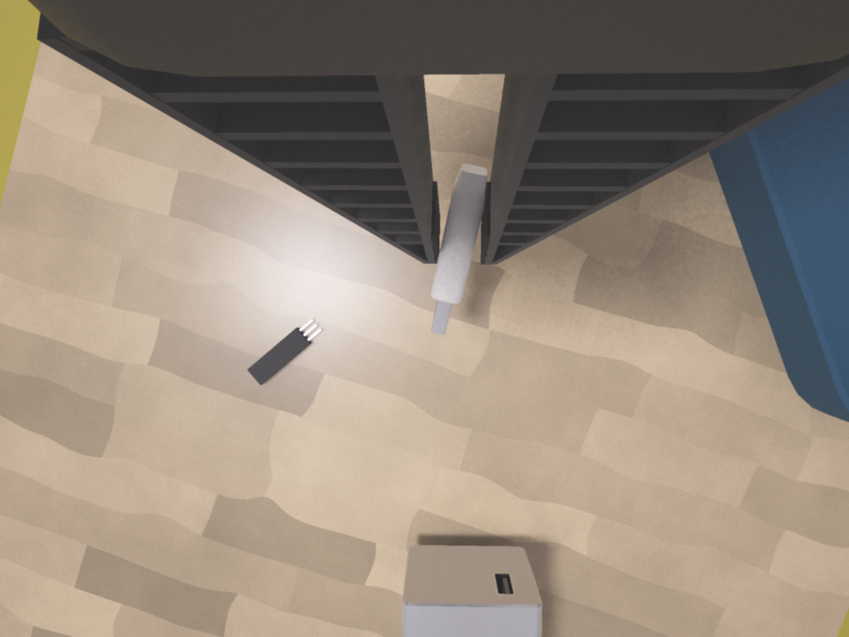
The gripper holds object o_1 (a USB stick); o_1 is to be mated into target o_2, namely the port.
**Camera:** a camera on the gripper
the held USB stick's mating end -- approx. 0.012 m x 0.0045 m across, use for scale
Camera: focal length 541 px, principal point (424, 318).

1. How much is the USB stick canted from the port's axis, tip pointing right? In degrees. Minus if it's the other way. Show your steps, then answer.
Tip at (439, 325)
50 mm back along its center line: (474, 170)
If it were straight, that would be at (439, 167)
The difference has a component of 36.9 px right
At about 3.36 px/mm, that's 36.9 / 3.36 = 11.0 mm
Its back end leans asin(11.0 / 50) = 13° that way, so its tip points left
Answer: -13
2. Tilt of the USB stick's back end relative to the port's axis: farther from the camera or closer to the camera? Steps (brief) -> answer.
If it were straight, the USB stick would be seen about 85° from end-on
It's seen about 63° from end-on
Its back end leans 85 - 63 = 22° closer to the camera, so its tip points farther from the camera
Answer: closer
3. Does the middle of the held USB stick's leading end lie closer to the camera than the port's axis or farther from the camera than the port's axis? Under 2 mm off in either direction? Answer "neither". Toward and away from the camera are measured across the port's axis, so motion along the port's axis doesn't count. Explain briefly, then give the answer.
Tip at (439, 325), port at (503, 583)
Gap along the axis ≈ 91.6 mm
Pushed straight in, it lands at (438, 597)
Its miss has a component of 17.1 px closer to the camera
Scale that way ≈ 1.69 px/mm
Offset = 17.1 / 1.69 = 10.1 mm
Answer: closer
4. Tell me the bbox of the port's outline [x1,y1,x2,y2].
[494, 573, 513, 594]
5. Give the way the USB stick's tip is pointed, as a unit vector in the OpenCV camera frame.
[-0.19, 0.88, 0.44]
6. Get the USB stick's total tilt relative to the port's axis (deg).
25°
